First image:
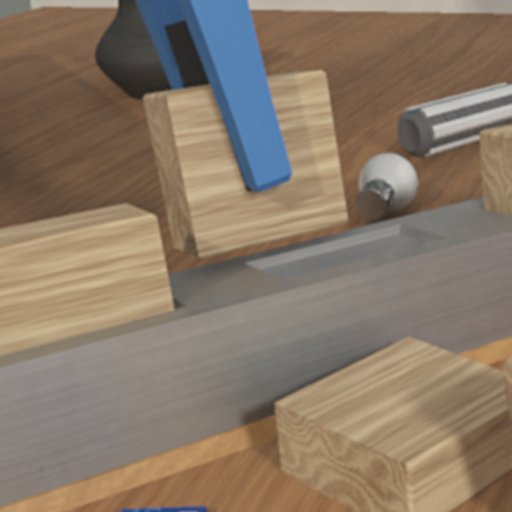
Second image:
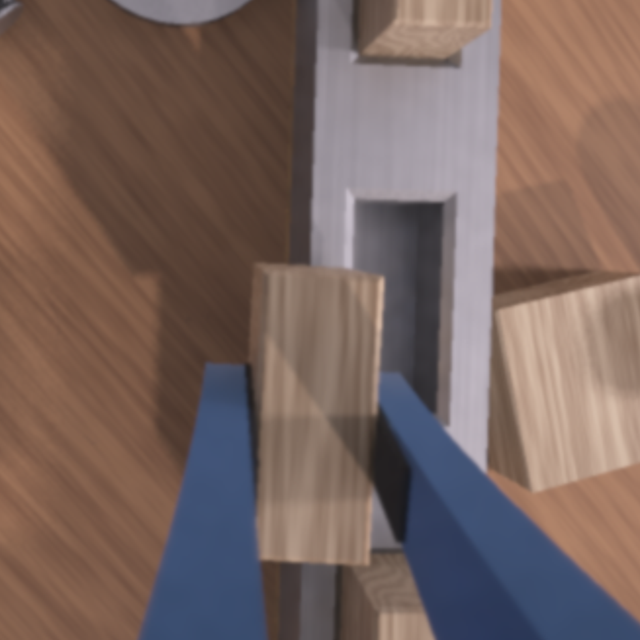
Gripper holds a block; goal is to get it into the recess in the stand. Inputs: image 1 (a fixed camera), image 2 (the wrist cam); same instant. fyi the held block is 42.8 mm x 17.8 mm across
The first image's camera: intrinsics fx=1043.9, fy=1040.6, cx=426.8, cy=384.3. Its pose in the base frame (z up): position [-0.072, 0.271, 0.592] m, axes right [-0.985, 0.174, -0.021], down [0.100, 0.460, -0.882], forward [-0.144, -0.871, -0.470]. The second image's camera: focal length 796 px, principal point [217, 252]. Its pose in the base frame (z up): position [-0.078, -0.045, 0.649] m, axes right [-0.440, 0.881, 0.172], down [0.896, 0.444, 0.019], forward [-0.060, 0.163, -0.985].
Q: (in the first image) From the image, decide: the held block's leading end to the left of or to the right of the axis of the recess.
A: Left

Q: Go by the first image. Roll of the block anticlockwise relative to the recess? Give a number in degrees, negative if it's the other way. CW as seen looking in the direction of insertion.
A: -1

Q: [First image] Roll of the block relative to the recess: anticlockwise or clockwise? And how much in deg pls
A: Clockwise, 1°

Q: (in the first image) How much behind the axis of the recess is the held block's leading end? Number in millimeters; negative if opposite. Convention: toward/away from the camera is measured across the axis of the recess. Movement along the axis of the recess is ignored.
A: +13.3

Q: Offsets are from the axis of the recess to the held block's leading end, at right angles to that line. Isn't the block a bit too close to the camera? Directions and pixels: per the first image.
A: No

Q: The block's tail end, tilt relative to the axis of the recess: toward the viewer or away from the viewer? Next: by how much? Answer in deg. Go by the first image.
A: Away, 4°

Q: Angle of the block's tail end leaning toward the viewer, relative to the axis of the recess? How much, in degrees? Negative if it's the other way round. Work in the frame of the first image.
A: -4

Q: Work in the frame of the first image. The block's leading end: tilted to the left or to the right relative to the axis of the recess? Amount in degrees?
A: Right, 2°

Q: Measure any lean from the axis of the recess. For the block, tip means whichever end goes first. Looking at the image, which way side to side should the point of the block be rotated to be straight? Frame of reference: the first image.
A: Left
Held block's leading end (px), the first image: [262, 237]
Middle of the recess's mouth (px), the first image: [347, 250]
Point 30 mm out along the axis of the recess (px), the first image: [333, 132]
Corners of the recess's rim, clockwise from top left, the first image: [255, 262], [398, 226], [437, 237], [289, 276]
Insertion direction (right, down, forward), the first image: [0.09, 0.92, 0.38]
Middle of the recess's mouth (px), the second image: [398, 307]
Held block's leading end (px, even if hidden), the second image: [293, 373]
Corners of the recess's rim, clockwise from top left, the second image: [356, 198], [447, 201], [440, 416], [349, 415]
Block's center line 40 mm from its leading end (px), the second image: [316, 419]
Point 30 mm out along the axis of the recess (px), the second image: [451, 323]
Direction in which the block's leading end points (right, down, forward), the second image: [0.01, -0.01, 1.00]
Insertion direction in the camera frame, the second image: [-0.06, -0.02, 1.00]
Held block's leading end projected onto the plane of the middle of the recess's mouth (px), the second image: [291, 371]
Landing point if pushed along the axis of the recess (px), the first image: [264, 247]
